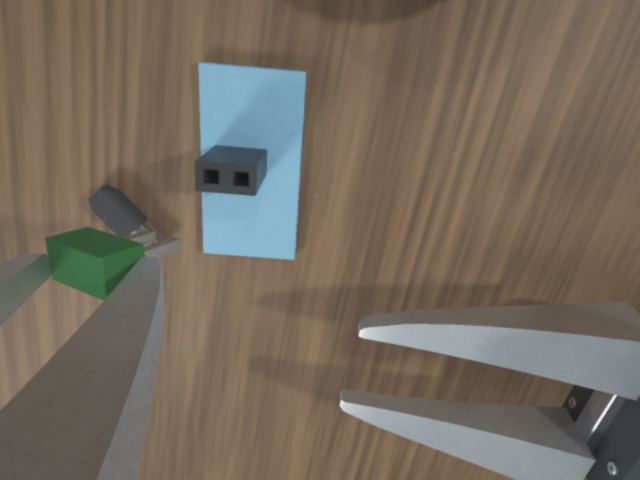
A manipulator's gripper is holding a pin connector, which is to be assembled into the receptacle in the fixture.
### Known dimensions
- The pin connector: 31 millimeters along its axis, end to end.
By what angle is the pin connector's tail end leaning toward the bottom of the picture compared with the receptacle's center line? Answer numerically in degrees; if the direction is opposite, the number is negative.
-4
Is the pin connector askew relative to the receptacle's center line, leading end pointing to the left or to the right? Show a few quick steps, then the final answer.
Leading end at (164, 239)
30 mm back along its center line: (77, 268)
If it were straight, that would be at (126, 282)
The difference has a component of 54.9 px to the left
At about 3.69 px/mm, that's 54.9 / 3.69 = 14.9 mm
Its tail end leans asin(14.9 / 30) = 30° that way, so its leading end points to the right
So: right
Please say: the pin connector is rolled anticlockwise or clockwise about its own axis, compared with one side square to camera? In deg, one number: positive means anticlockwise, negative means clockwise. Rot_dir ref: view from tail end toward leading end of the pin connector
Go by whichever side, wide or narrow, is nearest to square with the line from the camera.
-25
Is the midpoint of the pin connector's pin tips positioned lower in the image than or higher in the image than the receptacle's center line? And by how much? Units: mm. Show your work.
Leading end at (164, 239), receptacle at (225, 178)
Gap along the axis ≈ 38.4 mm
Pushed straight in, it lands at (196, 203)
Its miss has a component of 24.7 px toward the bottom of the picture
Scale that way ≈ 2.39 px/mm
Offset = 24.7 / 2.39 = 10.3 mm
So: lower, 10.3 mm
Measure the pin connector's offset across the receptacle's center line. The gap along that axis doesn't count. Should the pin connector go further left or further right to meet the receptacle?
right
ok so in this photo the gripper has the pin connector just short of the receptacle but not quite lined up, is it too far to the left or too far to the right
too far to the left
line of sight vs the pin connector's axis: 53°
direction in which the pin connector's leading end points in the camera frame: [0.49, -0.27, 0.83]
